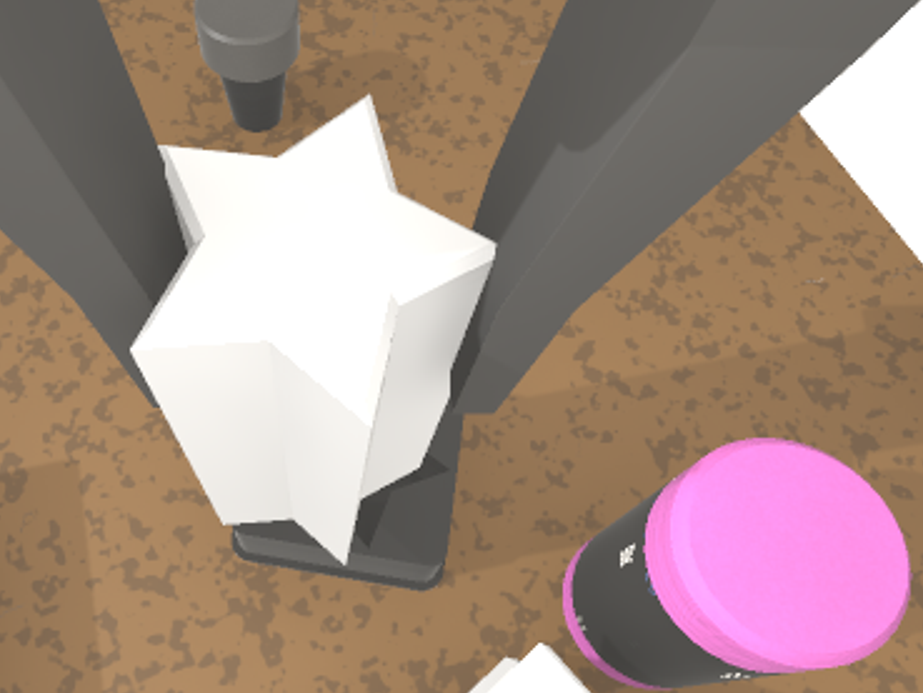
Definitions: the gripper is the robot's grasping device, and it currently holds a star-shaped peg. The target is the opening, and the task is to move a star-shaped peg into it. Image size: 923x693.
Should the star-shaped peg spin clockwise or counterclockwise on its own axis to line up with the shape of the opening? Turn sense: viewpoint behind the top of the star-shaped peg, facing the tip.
Clockwise
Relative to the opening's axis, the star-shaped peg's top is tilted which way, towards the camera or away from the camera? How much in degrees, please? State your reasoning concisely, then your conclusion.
Tip at (313,467)
50 mm back along its center line: (310,347)
If it were straight, that would be at (308,335)
The difference has a component of 12.2 px towards the camera
At about 6.28 px/mm, that's 12.2 / 6.28 = 1.9 mm
Its top leans asin(1.9 / 50) = 2° that way, so its tip points away from the camera
Answer: 2° towards
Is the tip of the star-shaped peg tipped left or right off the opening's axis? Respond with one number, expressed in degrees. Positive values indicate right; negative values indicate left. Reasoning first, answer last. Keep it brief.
Tip at (313,467)
50 mm back along its center line: (310,347)
If it were straight, that would be at (308,335)
The difference has a component of 2.2 px right
At about 7.21 px/mm, that's 2.2 / 7.21 = 0.3 mm
Its top leans asin(0.3 / 50) = 0° that way
Answer: 0
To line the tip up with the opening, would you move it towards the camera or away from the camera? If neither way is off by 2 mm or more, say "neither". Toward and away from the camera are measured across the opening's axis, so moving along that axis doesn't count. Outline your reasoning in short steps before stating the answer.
Tip at (313,467), opening at (352,454)
Gap along the axis ≈ 14.2 mm
Pushed straight in, it lands at (313,490)
Its miss has a component of 38.1 px towards the camera
Scale that way ≈ 4.05 px/mm
Offset = 38.1 / 4.05 = 9.4 mm
Answer: Away
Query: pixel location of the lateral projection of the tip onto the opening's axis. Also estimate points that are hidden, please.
(355,428)
